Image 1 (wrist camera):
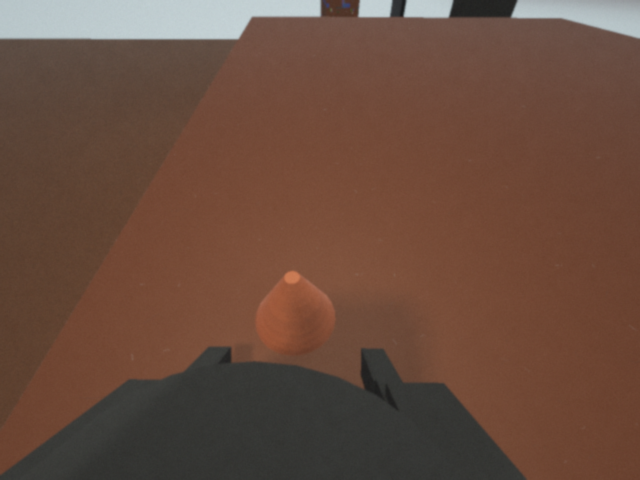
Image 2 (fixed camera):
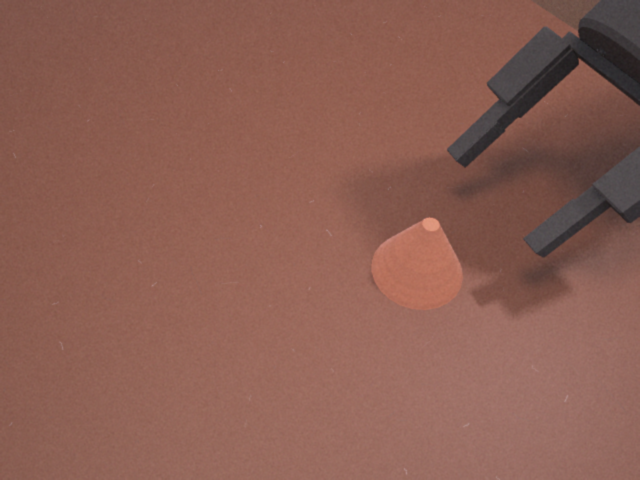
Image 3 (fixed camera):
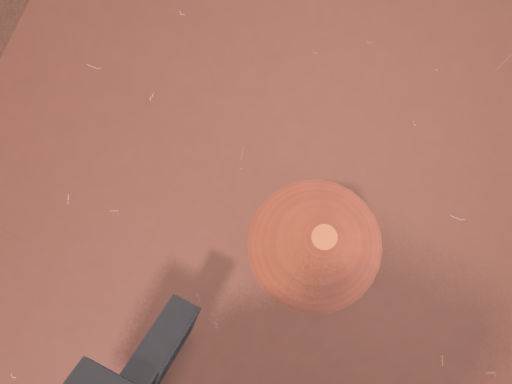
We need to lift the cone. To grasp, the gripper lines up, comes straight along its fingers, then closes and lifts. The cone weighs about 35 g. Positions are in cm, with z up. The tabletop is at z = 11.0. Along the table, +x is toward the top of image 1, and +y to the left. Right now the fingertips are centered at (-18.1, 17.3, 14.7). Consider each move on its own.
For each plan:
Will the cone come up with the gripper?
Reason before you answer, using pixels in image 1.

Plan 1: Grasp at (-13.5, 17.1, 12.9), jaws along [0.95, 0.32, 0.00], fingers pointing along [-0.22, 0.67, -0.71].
Open fingertips: (292, 262) and (319, 342)
Their height above the table: 1.9 cm
Way in: clear.
The fingers overlap it by 1.2 cm from their tips.
They meet a corner or a slope.
That's too steep for friction to hold.
Answer: No

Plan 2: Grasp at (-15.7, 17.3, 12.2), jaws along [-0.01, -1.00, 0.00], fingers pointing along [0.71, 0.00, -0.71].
Open fingertips: (249, 335) and (352, 336)
Their height above the table: 1.2 cm
Way in: clear.
The fingers overlap it by 0.3 cm from their tips.
They only catch its edge, so the first finger pushes it aside.
Answer: No
